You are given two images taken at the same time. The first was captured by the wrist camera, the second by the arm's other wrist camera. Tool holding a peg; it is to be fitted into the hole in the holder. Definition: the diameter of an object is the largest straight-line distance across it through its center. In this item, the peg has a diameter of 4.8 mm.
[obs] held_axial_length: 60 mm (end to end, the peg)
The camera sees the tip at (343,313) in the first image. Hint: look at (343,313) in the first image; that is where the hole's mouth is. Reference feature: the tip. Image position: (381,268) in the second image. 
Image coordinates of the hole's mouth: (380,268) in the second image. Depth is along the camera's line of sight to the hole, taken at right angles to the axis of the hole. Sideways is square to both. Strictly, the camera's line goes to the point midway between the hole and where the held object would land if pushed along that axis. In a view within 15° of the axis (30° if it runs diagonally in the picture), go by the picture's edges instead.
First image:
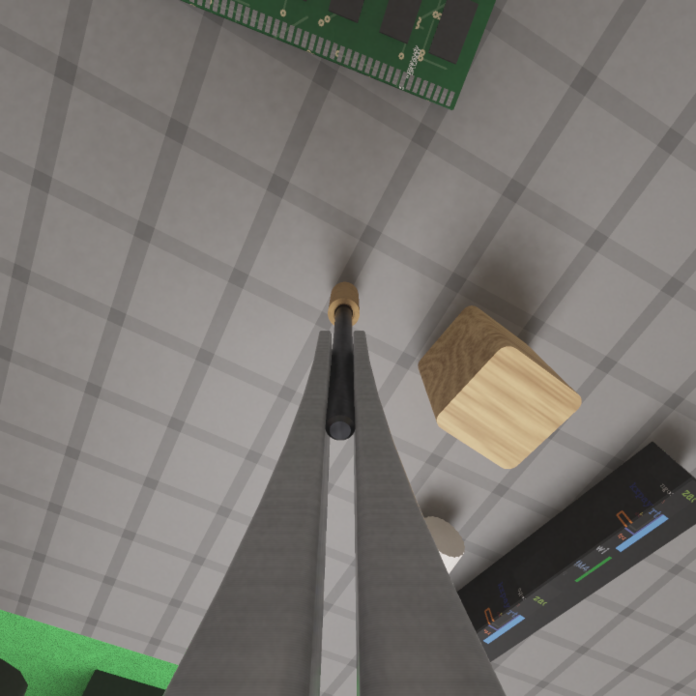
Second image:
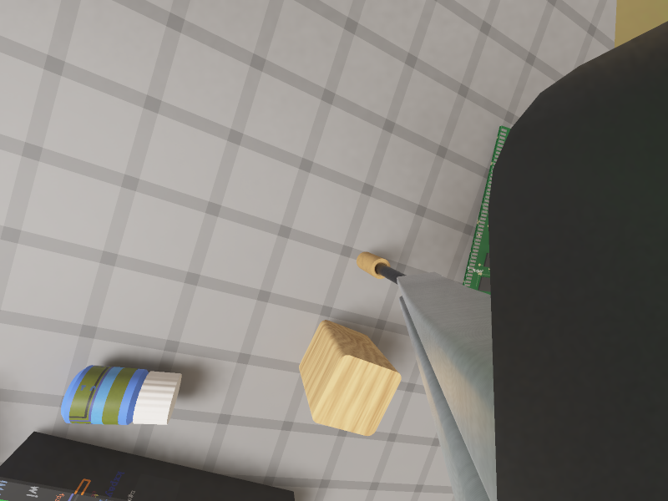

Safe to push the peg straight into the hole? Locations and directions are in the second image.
Yes. It's lined up and straight, so push it straight in.
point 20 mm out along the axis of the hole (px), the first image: (342,338)
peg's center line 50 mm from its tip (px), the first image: (341,398)
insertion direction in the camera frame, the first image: [0.01, -0.39, 0.92]
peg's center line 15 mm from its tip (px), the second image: (396,277)
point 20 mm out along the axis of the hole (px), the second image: (402,280)
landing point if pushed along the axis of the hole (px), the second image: (380,268)
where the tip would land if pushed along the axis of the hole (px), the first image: (343,313)
